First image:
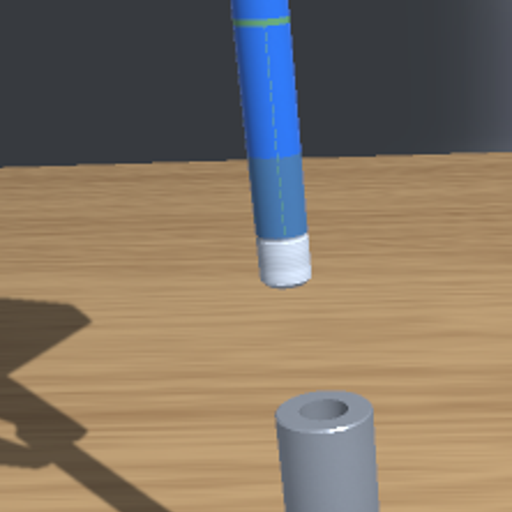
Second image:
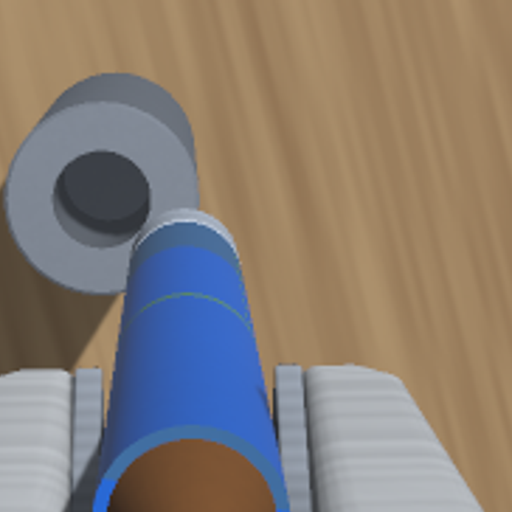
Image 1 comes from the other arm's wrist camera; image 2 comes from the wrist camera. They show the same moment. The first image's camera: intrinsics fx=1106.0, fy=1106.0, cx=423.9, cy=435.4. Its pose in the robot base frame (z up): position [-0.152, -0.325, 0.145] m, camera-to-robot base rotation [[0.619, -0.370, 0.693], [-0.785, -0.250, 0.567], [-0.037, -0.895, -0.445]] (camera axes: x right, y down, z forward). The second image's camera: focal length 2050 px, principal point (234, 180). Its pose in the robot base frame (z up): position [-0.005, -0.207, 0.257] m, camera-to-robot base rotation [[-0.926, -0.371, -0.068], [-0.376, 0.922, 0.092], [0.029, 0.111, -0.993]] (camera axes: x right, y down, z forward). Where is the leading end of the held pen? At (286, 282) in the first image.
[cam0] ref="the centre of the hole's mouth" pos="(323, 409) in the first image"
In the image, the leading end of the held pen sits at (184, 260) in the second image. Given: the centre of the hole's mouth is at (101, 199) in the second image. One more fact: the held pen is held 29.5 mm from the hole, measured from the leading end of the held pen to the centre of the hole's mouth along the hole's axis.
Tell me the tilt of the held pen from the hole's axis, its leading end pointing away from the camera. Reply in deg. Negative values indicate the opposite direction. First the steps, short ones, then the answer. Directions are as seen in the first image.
Leading end at (286, 282)
30 mm back along its center line: (270, 115)
If it were straight, that would be at (270, 115)
The difference has a component of 0.0 px toward the camera
At about 1.04 px/mm, that's 0.0 / 1.04 = 0.0 mm
Its rear end leans asin(0.0 / 30) = 0° that way
So: 0

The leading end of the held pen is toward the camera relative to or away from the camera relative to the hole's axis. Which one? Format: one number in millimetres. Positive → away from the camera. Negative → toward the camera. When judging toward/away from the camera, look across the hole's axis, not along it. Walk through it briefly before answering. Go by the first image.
Leading end at (286, 282), hole at (323, 409)
Gap along the axis ≈ 29.5 mm
Pushed straight in, it lands at (300, 426)
Its miss has a component of 14.5 px toward the camera
Scale that way ≈ 2.13 px/mm
Offset = 14.5 / 2.13 = 6.8 mm
So: -6.8

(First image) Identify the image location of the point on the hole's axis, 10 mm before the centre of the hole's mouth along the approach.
(319, 363)

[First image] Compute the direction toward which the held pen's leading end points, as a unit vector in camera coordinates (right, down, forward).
[0.04, 0.89, 0.44]

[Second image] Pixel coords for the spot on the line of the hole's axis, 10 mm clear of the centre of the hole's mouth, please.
(98, 212)

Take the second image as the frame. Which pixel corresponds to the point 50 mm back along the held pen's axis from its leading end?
(187, 380)

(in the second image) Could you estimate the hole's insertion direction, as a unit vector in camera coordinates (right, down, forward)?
[-0.03, -0.11, 0.99]

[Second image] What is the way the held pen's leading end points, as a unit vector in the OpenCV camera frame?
[-0.03, -0.11, 0.99]

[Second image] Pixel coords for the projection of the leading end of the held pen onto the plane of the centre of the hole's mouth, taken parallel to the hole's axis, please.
(183, 217)

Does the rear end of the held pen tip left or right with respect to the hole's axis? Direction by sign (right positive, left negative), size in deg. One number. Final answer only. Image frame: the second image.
0

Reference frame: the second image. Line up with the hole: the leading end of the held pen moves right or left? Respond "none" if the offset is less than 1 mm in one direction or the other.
Left

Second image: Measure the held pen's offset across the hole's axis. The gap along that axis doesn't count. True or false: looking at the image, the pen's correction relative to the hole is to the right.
False
